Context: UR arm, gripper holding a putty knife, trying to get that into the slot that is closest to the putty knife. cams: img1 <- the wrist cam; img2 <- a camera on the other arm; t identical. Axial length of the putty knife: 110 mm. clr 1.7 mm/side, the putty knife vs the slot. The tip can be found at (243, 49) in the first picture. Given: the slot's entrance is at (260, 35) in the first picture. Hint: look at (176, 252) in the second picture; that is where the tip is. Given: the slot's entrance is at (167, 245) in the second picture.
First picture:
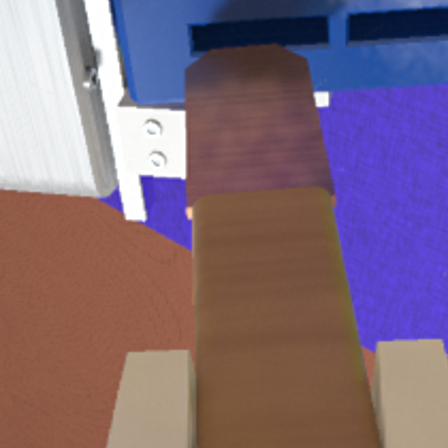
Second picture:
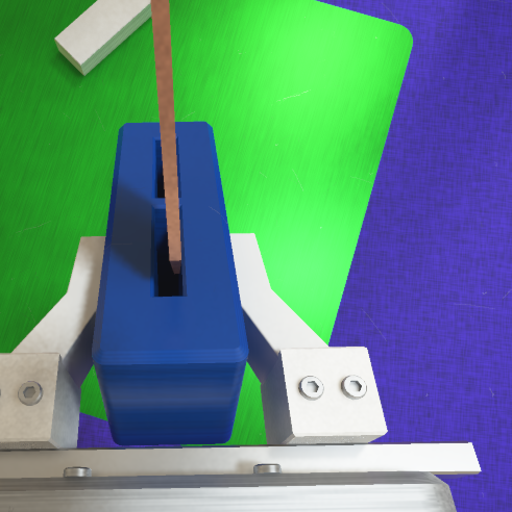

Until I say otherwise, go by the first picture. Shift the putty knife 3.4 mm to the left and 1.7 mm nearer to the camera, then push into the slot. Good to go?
Not yet. That move goes the wrong way. Tilt the putty knife's back end 2° to the left and 2° further from the camera, pivoting on its tip. Move the putty knife 3.4 mm to the right and 1.7 mm nearer to the camera. Then push it straight in.
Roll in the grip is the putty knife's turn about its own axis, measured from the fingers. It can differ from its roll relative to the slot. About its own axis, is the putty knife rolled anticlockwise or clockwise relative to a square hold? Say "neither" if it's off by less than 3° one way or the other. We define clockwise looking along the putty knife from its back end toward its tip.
neither
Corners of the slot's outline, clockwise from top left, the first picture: (190, 26), (330, 16), (329, 45), (193, 54)
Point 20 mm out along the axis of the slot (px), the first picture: (264, 91)
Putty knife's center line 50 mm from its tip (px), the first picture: (260, 197)
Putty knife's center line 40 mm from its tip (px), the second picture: (162, 24)
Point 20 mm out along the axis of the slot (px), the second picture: (165, 158)
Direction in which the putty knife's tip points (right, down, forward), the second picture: [0.06, 0.70, 0.71]
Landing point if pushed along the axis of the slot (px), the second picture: (176, 257)
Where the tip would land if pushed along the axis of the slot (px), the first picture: (243, 45)
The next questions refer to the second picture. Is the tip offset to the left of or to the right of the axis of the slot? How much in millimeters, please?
Right, 1.7 mm
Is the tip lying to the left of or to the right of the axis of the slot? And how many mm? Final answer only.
Right, 1.7 mm
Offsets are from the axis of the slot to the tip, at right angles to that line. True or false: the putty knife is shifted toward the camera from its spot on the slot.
True
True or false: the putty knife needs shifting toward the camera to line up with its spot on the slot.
False
